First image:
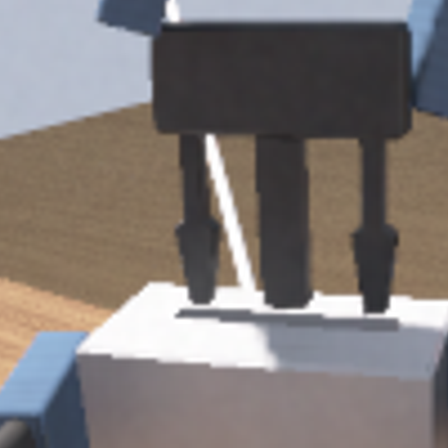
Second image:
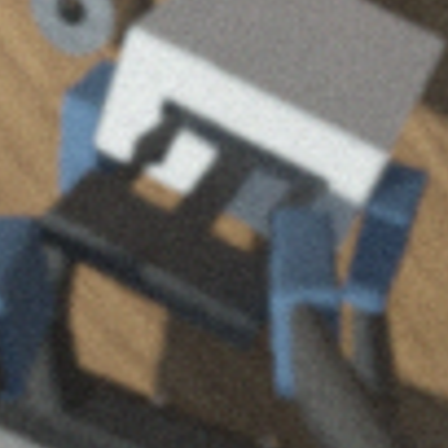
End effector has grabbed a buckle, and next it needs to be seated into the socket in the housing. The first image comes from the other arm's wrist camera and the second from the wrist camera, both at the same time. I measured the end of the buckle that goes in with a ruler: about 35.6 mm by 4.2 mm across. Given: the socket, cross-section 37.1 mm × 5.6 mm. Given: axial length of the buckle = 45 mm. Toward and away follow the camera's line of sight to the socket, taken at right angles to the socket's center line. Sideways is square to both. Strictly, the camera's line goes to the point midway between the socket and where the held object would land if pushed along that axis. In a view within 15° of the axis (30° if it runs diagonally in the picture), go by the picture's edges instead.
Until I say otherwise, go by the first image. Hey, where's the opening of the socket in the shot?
(285, 318)
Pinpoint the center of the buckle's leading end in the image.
(287, 305)
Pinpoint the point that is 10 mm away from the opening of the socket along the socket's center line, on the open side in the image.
(282, 259)
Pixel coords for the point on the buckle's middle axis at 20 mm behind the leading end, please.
(282, 182)
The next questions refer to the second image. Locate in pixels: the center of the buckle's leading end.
(240, 156)
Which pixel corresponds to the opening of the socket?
(242, 147)
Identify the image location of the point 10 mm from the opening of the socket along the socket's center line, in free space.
(223, 171)
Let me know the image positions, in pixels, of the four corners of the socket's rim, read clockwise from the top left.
(163, 93), (333, 180), (322, 202), (155, 116)
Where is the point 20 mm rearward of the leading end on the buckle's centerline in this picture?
(200, 208)
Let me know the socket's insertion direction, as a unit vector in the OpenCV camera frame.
[0.27, -0.38, 0.88]
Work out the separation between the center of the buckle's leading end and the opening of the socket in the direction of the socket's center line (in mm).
2.5 mm
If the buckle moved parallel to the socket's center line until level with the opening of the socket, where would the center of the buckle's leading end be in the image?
(244, 150)
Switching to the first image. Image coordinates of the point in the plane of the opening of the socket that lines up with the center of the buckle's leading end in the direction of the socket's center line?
(288, 320)
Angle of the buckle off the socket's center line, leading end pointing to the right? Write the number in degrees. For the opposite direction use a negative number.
-0.1
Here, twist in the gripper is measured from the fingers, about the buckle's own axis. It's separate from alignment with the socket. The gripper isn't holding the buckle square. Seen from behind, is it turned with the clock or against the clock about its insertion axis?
It's turned with the clock.
